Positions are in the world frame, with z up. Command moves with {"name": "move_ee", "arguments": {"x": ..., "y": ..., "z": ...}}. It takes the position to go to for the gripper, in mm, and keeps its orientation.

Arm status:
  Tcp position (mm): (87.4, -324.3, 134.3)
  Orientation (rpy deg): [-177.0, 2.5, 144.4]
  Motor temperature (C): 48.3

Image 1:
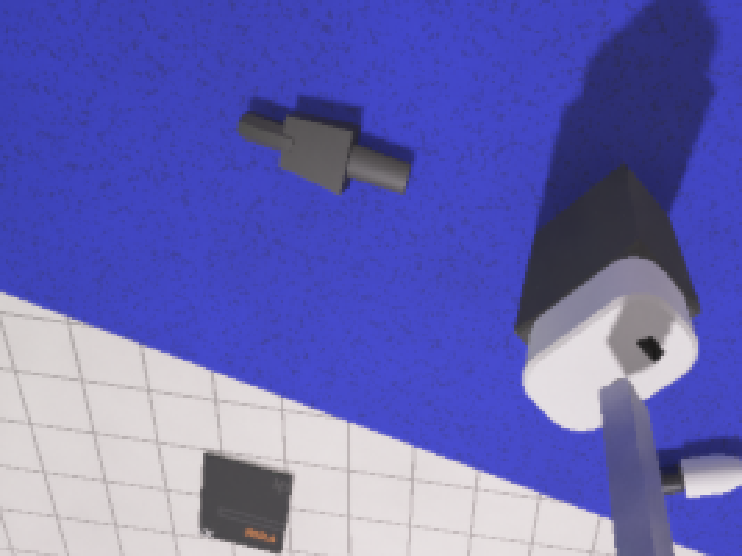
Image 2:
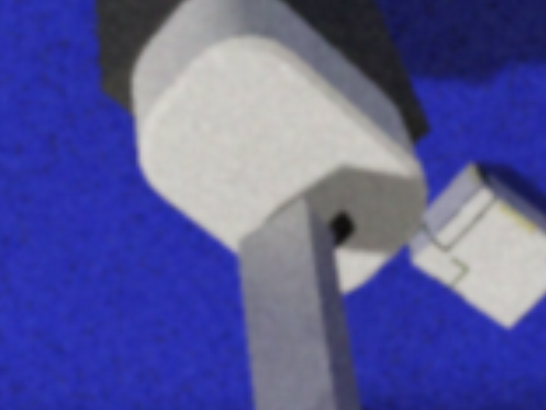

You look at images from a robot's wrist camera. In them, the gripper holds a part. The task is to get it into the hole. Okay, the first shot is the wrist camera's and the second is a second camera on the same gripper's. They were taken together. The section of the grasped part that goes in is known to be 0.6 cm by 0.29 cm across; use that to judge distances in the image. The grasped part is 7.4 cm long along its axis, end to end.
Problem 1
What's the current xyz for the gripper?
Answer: (87.4, -324.3, 134.3)
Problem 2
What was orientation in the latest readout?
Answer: [-177.0, 2.5, 144.4]
